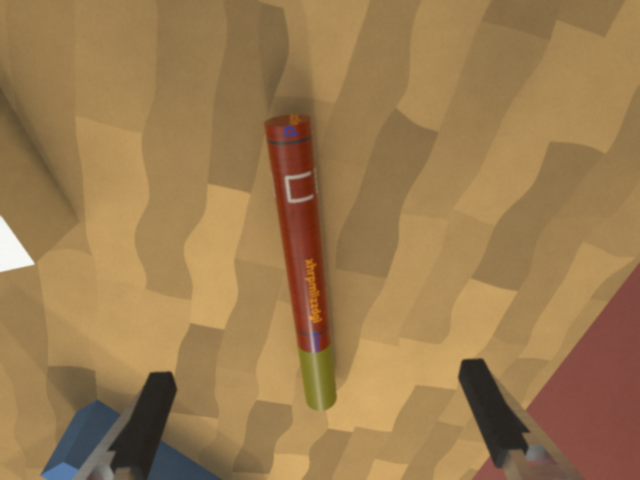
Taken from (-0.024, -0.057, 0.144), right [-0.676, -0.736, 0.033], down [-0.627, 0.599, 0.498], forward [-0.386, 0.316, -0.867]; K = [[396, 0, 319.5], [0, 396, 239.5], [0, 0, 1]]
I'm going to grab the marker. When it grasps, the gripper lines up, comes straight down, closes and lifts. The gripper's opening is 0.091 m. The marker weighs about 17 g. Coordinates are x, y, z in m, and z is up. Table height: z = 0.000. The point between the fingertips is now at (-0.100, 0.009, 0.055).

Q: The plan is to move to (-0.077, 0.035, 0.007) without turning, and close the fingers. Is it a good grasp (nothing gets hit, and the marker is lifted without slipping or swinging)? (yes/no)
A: yes
